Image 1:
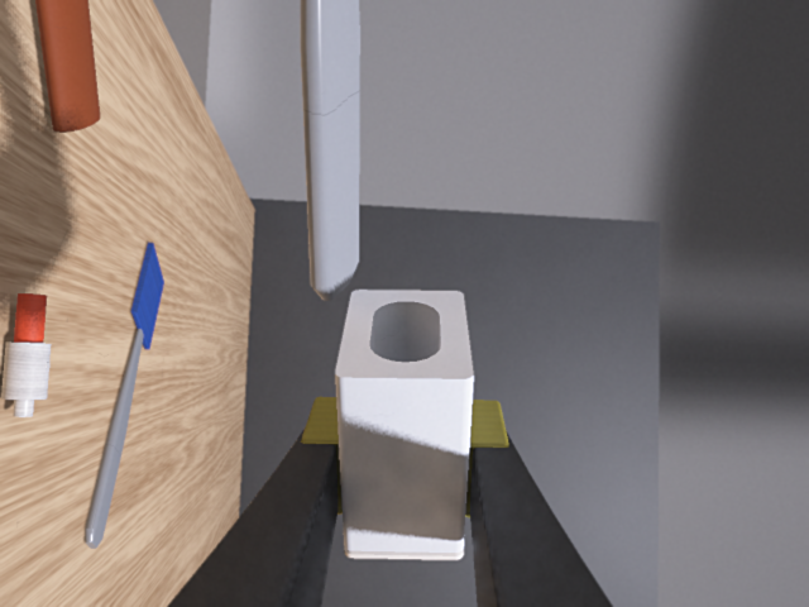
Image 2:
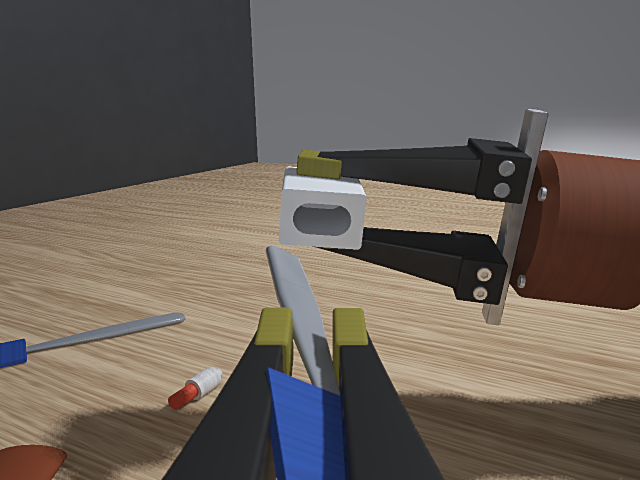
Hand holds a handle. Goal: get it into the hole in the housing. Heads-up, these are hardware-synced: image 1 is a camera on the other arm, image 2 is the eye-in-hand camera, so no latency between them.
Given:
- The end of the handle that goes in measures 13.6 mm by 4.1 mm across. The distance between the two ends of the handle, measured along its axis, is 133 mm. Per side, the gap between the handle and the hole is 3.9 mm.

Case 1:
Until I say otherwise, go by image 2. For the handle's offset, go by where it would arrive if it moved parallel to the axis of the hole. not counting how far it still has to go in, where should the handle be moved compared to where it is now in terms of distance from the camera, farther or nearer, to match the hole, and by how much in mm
nearer, 12.6 mm
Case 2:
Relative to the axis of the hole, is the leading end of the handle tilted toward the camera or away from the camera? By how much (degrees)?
Away, 2°
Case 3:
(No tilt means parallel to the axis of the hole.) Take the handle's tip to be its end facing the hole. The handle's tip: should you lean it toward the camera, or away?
toward
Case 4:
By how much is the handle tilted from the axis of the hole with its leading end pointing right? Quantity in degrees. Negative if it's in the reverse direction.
-8
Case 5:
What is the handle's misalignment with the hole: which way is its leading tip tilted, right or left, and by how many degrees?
Left, 8 degrees
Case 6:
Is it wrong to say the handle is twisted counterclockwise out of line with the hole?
Yes
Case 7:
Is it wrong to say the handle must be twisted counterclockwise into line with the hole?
No
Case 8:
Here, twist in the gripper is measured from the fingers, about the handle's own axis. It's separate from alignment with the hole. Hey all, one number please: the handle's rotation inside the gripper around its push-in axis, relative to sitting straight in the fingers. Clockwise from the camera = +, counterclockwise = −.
29°
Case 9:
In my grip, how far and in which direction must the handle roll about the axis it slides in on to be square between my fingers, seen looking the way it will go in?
29° counterclockwise
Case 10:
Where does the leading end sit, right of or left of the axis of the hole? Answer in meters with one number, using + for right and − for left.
-0.0148
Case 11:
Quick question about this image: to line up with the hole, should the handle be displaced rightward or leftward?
It should be displaced rightward.
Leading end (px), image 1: [335, 289]
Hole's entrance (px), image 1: [406, 329]
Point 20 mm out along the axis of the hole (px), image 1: [406, 218]
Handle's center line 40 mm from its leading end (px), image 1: [331, 76]
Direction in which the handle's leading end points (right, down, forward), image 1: [-0.04, 0.82, 0.57]
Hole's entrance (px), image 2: [322, 219]
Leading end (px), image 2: [281, 252]
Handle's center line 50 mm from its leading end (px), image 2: [300, 309]
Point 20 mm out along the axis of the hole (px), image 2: [324, 238]
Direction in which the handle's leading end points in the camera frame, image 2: [-0.17, -0.30, 0.94]
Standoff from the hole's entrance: 0.0006 m
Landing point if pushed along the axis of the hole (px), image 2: [281, 251]
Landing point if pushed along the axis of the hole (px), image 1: [335, 292]
